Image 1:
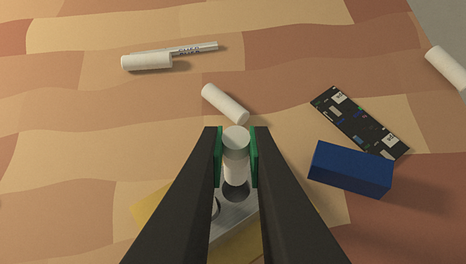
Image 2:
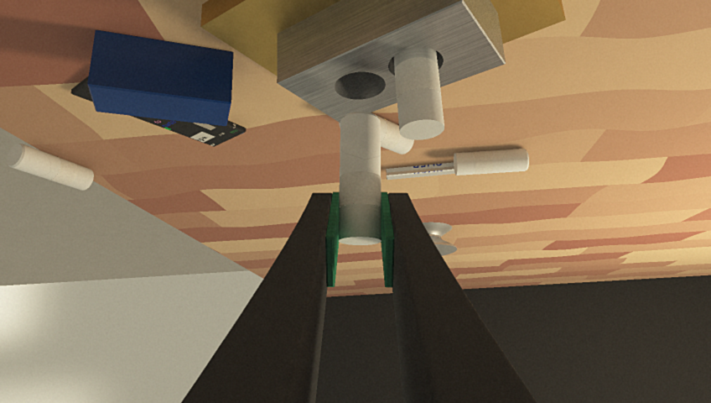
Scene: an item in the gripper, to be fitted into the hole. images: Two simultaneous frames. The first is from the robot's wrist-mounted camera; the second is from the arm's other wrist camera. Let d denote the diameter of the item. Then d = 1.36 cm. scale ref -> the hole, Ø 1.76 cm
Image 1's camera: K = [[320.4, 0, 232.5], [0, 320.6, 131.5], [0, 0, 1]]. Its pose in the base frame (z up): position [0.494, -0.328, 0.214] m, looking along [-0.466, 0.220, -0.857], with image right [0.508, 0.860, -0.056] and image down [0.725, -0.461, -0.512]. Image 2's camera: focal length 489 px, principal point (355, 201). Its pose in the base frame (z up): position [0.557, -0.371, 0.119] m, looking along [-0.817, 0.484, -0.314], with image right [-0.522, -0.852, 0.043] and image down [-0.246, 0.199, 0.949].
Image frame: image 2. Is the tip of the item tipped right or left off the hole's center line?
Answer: right
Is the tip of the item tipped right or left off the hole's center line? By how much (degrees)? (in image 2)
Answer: 3° right
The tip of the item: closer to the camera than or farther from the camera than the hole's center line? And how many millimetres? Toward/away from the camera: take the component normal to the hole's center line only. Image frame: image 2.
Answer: 3.8 mm farther
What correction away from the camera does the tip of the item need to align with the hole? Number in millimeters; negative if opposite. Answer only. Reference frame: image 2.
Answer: -3.8
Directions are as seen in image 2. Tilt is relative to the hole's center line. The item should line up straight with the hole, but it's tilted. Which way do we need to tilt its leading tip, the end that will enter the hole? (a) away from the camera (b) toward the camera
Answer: a
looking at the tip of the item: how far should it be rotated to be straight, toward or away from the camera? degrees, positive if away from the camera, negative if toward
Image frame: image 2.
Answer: +2°
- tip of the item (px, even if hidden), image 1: (235, 175)
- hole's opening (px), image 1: (236, 188)
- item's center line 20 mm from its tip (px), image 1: (235, 159)
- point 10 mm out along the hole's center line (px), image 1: (235, 182)
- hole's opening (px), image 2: (359, 86)
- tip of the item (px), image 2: (360, 119)
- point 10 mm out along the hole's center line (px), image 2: (361, 112)
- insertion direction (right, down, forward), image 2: [-0.04, -0.95, 0.31]
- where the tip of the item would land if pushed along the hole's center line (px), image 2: (358, 92)
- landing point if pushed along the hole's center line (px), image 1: (236, 182)
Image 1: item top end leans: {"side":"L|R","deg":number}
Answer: {"side":"R","deg":3}
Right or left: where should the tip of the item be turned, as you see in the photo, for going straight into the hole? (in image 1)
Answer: right
